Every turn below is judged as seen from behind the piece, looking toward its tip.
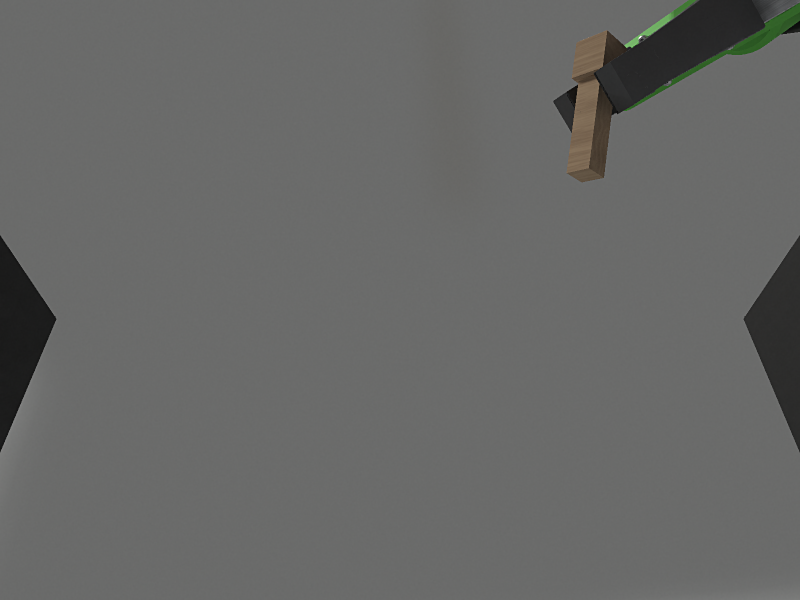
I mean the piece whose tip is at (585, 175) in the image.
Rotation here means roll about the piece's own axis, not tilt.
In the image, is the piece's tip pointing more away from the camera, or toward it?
toward
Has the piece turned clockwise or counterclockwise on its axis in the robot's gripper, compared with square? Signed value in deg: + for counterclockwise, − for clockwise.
16
